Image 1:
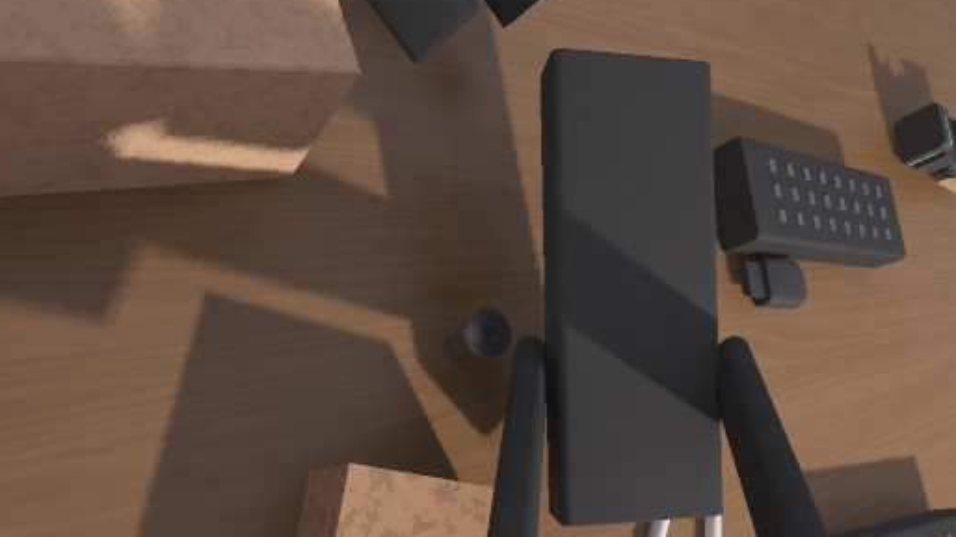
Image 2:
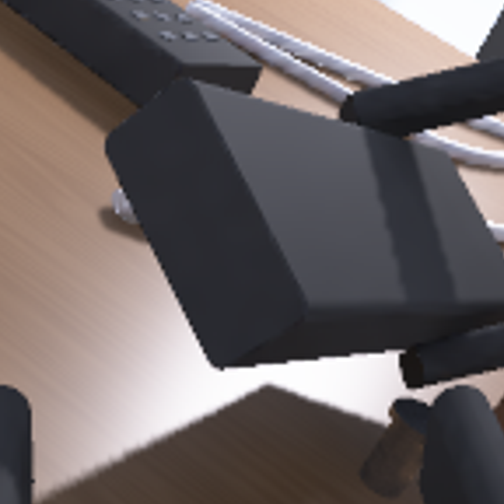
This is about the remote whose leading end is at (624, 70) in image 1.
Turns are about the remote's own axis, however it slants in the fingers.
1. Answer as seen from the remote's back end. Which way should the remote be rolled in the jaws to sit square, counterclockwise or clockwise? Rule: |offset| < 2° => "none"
counterclockwise
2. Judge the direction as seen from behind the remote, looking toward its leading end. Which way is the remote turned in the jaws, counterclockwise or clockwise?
clockwise
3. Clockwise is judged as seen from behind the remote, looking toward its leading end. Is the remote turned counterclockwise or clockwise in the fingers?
clockwise
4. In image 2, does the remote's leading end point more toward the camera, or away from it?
toward
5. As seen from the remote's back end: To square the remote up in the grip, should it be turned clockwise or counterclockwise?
counterclockwise
